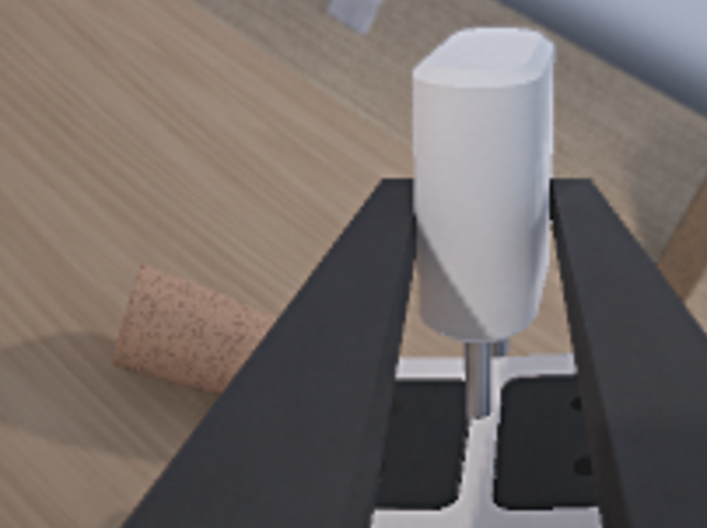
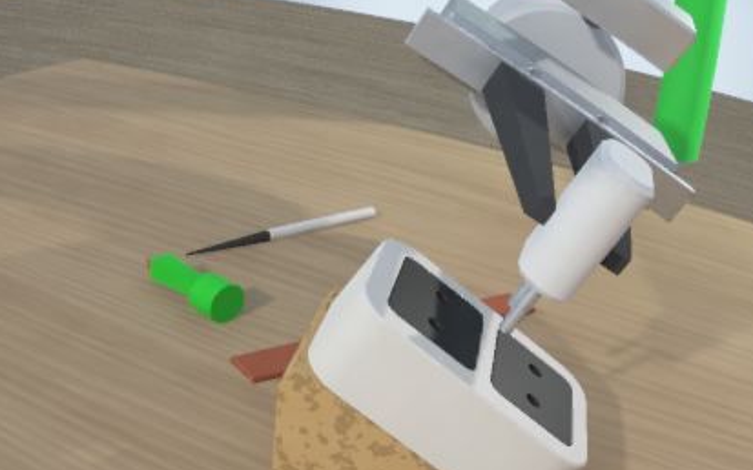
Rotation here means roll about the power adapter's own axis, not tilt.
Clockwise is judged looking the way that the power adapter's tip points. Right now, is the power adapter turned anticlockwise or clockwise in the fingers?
clockwise
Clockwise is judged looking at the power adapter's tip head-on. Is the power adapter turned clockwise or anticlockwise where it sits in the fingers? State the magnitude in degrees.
anticlockwise, 10 deg
